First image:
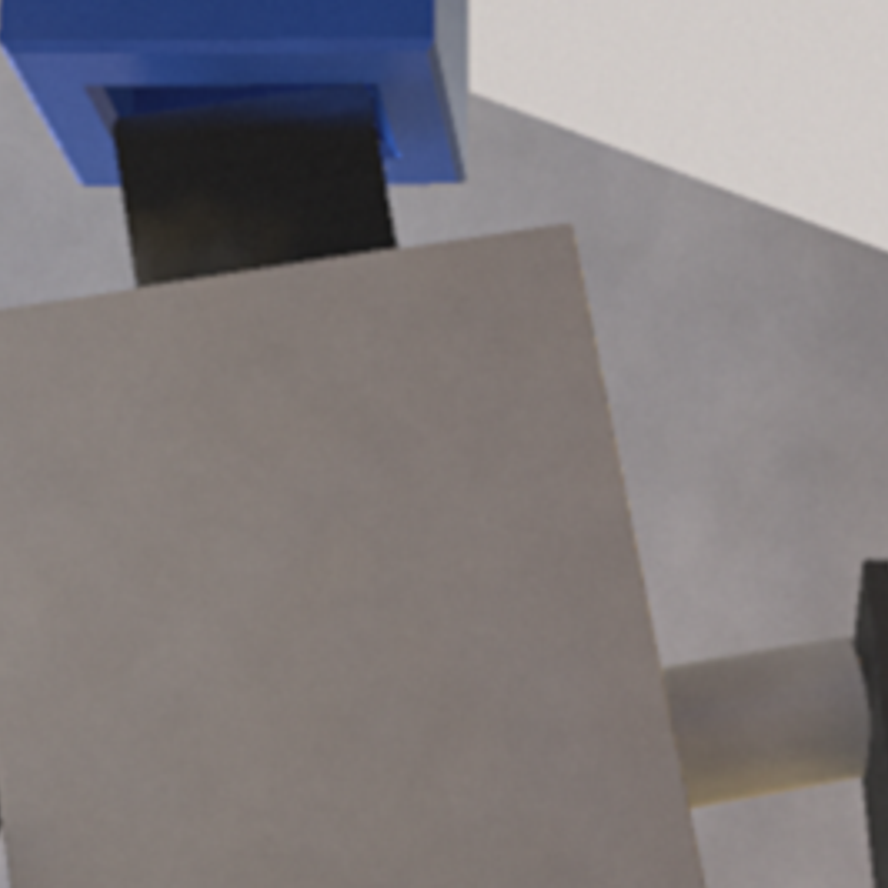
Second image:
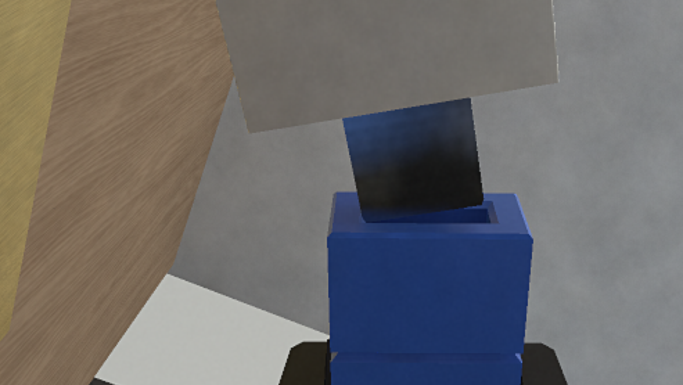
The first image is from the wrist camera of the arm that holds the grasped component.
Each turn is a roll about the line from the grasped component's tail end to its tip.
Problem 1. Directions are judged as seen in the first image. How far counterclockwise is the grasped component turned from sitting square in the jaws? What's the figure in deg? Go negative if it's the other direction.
0.0
